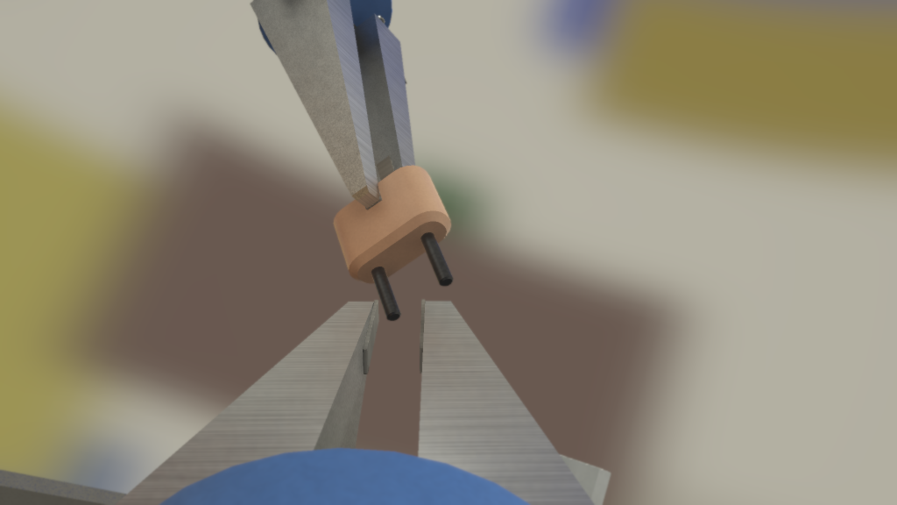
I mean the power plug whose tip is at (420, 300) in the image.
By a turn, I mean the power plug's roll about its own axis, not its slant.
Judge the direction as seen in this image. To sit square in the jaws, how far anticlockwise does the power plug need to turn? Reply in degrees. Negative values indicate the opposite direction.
+2
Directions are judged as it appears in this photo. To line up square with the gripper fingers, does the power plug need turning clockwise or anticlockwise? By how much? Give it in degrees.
anticlockwise, 2 deg
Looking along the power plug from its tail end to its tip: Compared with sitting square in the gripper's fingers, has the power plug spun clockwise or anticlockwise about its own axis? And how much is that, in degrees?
anticlockwise, 2 deg
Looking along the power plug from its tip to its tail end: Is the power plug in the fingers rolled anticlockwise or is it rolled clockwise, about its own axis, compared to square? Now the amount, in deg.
clockwise, 2 deg
